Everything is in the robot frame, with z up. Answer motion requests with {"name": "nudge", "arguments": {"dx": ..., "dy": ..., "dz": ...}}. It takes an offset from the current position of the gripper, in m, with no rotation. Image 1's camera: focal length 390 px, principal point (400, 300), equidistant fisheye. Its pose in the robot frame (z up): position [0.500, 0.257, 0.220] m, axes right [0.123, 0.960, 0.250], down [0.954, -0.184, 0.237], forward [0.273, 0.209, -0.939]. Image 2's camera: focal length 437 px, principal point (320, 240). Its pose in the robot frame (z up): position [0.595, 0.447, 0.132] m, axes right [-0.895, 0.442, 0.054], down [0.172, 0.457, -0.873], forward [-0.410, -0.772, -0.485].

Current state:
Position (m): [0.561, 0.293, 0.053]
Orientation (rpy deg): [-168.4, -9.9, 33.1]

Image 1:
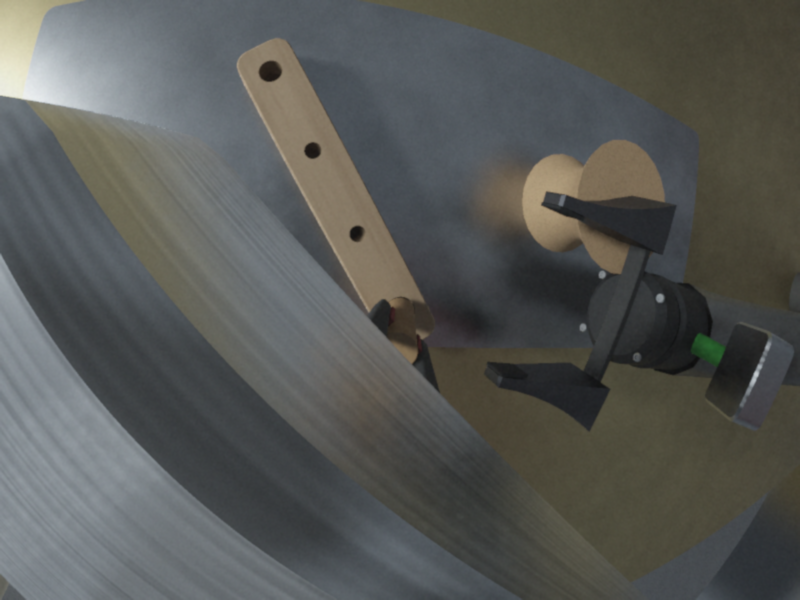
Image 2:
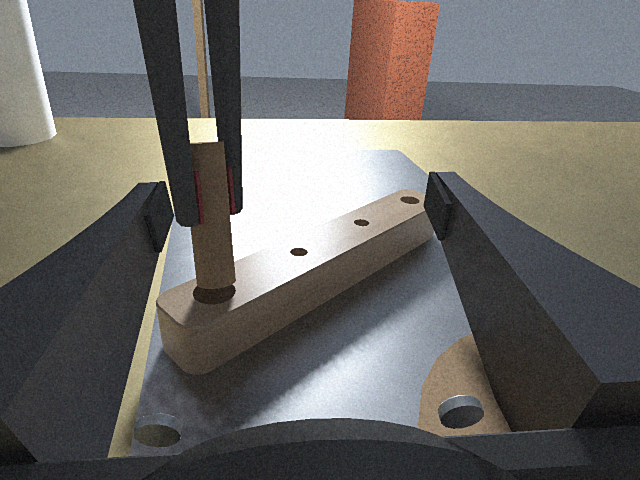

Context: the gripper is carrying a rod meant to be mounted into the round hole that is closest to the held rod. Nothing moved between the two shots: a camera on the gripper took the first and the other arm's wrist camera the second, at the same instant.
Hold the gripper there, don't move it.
{"name": "nudge", "arguments": {"dx": 0.000, "dy": 0.000, "dz": 0.000}}
